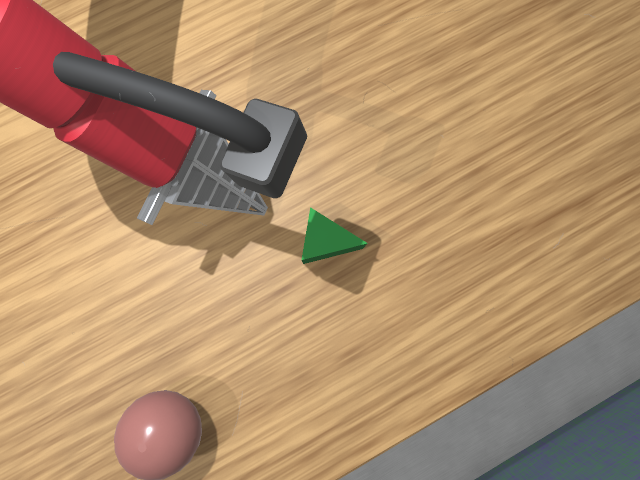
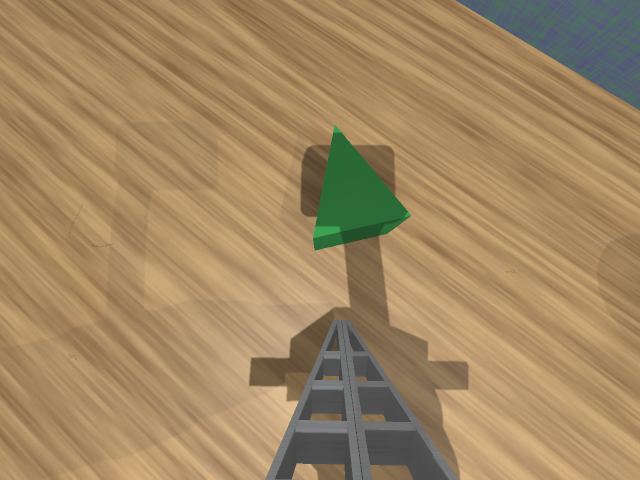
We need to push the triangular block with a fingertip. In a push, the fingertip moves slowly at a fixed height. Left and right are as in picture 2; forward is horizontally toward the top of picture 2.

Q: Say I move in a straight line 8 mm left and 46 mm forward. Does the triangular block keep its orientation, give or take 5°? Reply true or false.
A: false

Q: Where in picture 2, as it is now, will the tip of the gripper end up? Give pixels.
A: (323, 224)

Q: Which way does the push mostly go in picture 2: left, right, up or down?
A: up

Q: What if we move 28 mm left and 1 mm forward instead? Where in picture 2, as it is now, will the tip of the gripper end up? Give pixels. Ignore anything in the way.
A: (277, 323)

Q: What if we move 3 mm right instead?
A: (348, 325)

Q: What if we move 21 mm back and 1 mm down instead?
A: (341, 375)

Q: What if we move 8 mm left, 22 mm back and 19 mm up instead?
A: (323, 399)

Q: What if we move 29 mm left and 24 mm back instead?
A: (274, 383)
